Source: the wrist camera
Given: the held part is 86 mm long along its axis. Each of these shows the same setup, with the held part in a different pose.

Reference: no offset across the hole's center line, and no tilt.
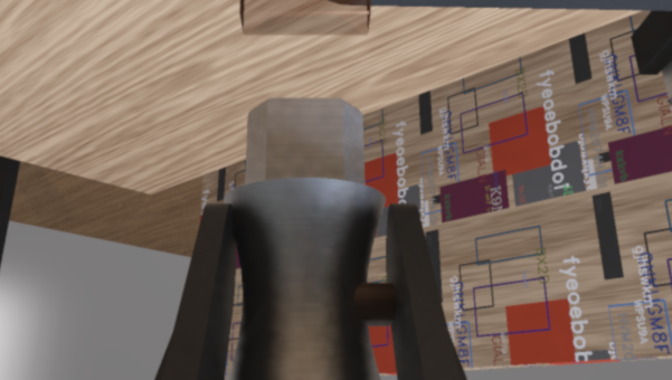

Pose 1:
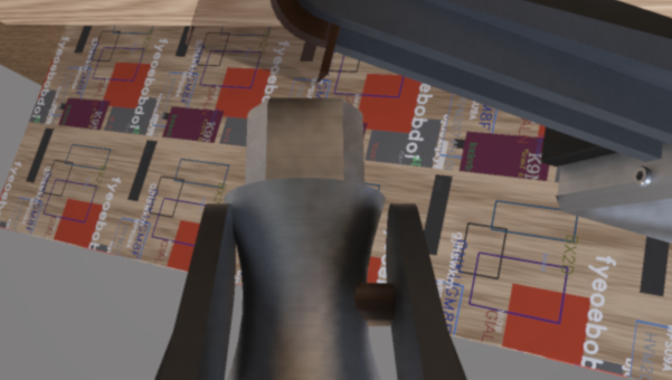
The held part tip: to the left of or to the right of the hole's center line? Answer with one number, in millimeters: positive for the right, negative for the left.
11.3

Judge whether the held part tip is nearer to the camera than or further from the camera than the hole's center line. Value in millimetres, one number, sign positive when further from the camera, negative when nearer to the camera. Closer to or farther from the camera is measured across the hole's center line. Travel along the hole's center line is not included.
7.4

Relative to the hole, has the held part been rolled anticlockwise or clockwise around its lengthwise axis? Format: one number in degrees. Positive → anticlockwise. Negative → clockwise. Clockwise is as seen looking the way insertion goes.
17

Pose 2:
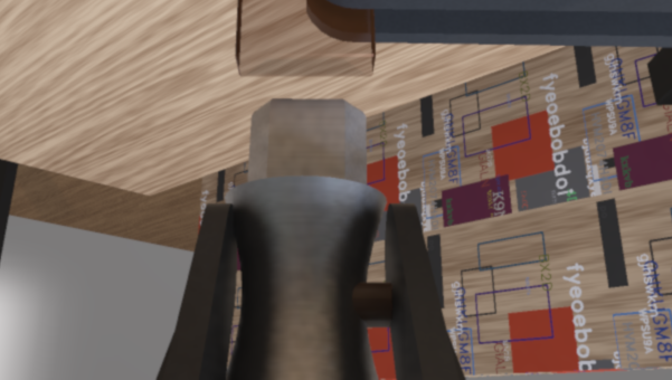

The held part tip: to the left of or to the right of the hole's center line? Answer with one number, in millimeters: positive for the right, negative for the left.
0.5

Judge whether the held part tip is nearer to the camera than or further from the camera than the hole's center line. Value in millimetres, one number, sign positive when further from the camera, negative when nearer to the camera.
5.8

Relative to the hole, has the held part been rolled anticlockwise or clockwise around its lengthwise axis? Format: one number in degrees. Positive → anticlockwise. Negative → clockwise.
2

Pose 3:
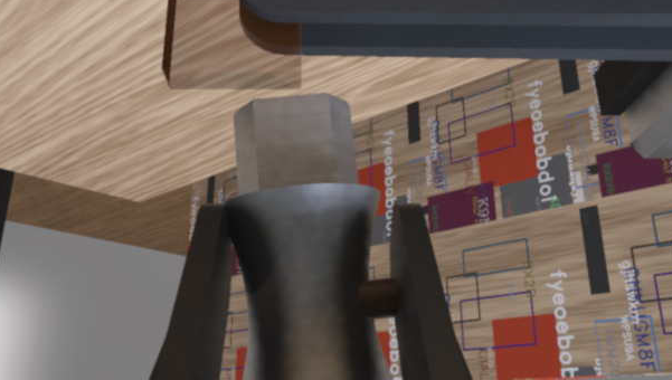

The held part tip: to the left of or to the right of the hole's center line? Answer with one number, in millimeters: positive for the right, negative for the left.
11.4

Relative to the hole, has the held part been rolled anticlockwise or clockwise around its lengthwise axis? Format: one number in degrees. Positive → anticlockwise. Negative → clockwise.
0

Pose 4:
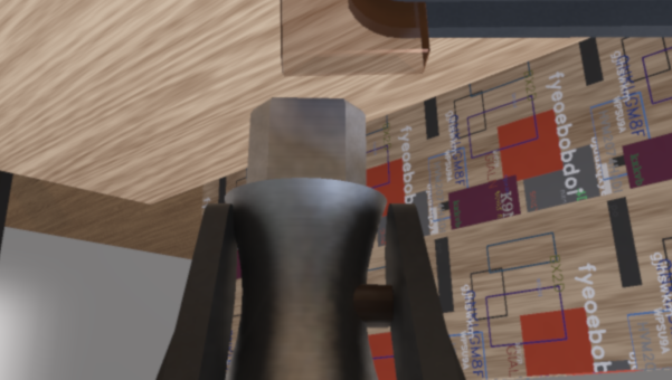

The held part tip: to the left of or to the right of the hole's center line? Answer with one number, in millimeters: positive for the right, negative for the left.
-9.1

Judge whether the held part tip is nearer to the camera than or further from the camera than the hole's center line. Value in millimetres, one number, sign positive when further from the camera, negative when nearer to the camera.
12.6

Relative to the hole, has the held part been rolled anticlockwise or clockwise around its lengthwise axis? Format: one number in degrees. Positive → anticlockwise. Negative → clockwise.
0

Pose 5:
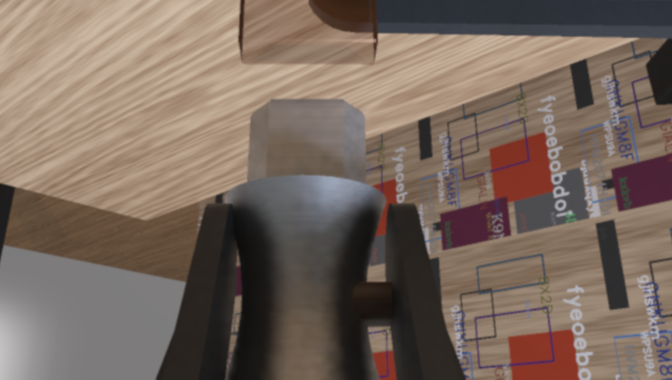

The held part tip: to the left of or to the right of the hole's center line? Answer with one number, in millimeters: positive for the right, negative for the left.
-0.2

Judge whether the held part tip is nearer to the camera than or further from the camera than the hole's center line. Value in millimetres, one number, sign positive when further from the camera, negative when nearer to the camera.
6.6

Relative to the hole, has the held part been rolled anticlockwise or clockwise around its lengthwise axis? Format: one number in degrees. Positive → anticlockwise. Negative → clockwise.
2

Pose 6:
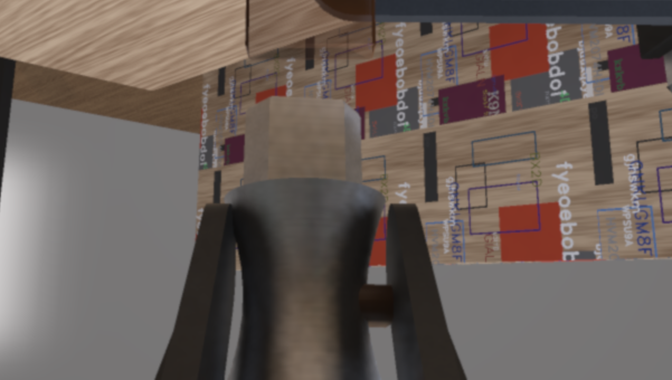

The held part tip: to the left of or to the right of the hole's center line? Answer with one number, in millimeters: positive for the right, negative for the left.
-1.1

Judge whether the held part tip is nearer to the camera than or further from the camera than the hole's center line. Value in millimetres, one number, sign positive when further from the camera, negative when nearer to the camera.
-5.2

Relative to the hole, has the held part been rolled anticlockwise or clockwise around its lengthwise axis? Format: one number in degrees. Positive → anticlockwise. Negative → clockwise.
-7

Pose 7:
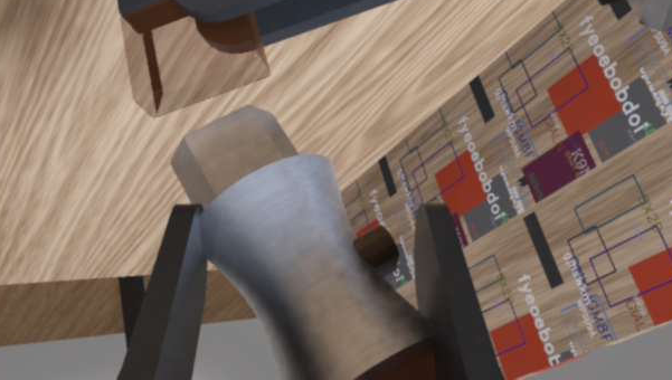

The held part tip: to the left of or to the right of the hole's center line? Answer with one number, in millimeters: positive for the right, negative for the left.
1.2

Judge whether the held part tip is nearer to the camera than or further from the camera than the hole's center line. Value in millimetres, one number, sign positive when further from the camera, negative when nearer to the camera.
3.0

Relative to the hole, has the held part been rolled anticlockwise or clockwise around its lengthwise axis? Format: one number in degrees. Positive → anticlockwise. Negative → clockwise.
-14
